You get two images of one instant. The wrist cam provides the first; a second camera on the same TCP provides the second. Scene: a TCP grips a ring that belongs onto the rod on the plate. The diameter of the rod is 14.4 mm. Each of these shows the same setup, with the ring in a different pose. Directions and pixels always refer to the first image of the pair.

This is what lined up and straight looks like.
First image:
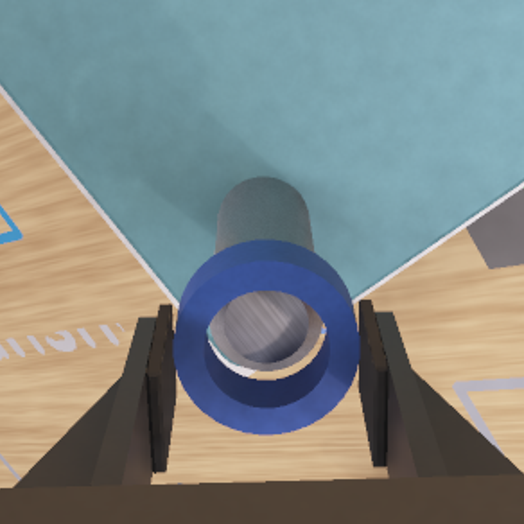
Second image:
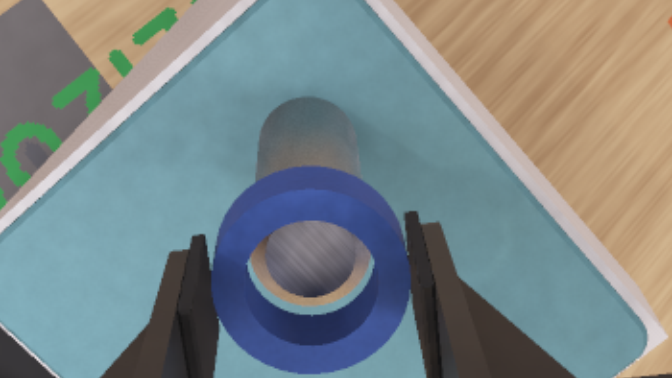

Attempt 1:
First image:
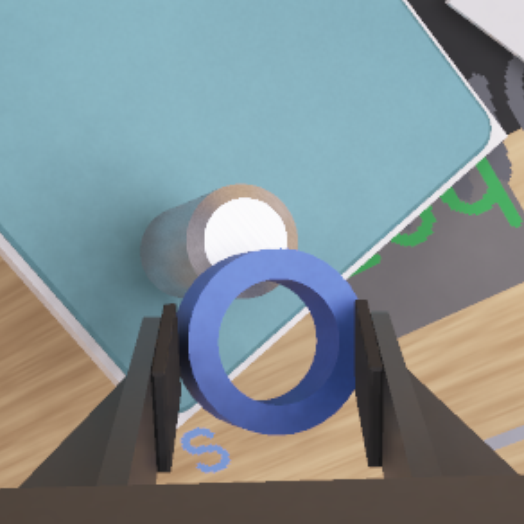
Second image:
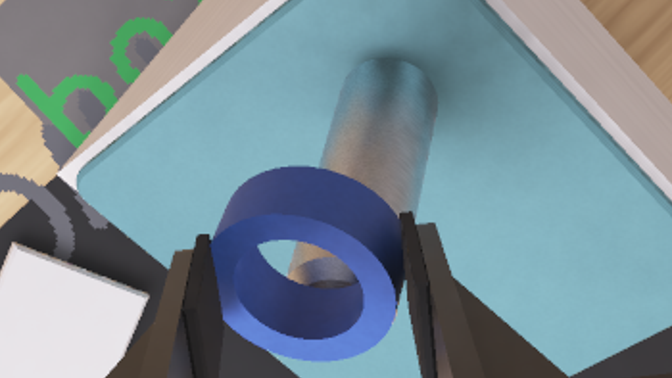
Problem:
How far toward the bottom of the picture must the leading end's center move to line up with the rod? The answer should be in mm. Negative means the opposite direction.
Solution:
-12.4

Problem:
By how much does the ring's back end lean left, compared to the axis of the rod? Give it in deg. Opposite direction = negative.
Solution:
-3.2

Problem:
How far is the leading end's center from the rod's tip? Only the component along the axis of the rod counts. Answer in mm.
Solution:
1.4 mm

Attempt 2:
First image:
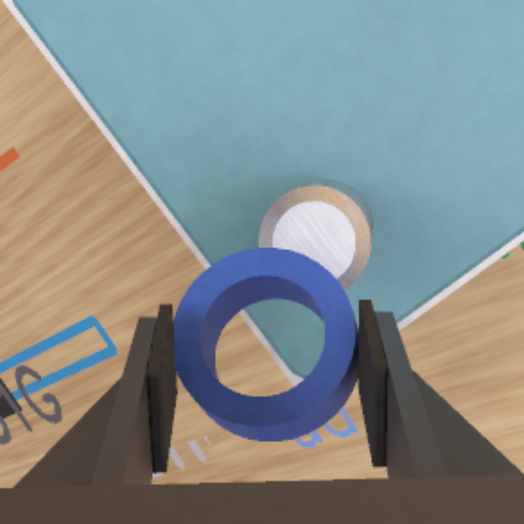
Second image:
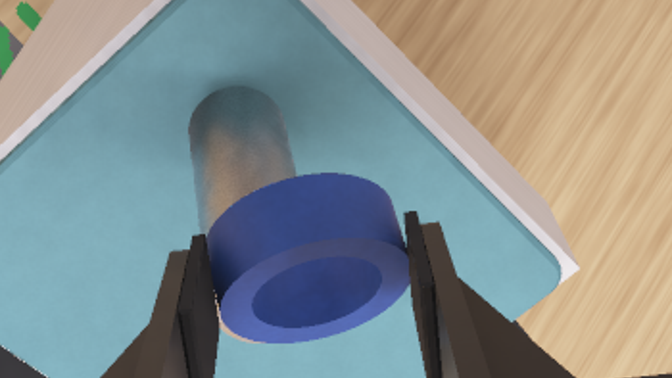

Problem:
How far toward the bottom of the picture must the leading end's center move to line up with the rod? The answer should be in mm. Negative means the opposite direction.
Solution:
-13.7

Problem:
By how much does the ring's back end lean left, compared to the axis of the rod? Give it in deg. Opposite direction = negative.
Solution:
4.6

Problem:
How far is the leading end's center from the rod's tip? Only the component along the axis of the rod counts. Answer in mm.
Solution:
4.8 mm

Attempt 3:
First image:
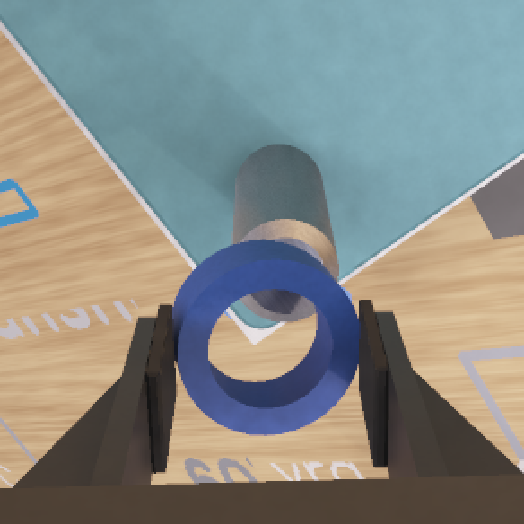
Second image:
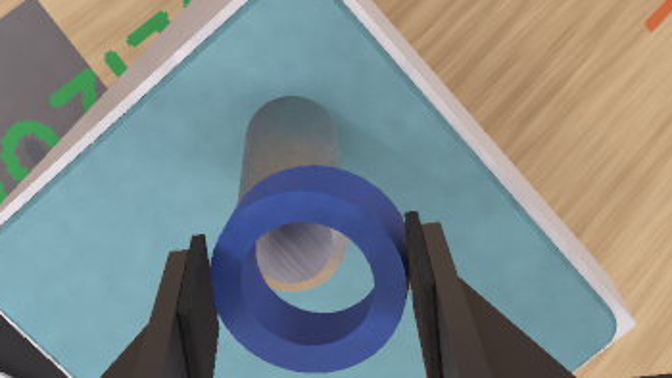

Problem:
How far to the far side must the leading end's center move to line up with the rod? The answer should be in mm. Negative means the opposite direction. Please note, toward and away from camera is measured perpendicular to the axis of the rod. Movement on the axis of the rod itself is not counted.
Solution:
-2.5

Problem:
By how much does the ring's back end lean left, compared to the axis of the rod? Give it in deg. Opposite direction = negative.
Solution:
-9.8

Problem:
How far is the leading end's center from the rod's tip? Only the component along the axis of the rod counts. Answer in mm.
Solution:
11.4 mm

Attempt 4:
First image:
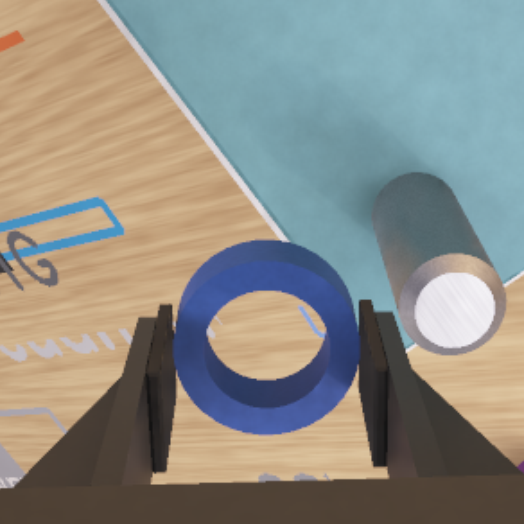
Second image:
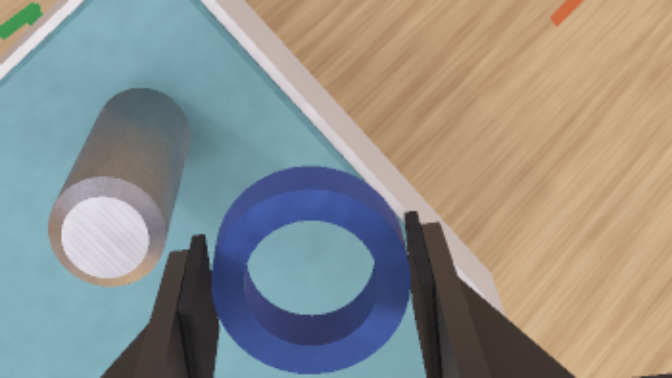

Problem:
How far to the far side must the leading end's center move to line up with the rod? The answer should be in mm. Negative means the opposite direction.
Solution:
7.2

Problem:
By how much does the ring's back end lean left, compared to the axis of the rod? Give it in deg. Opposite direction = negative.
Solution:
0.0

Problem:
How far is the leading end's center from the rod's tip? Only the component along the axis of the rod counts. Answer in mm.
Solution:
8.8 mm
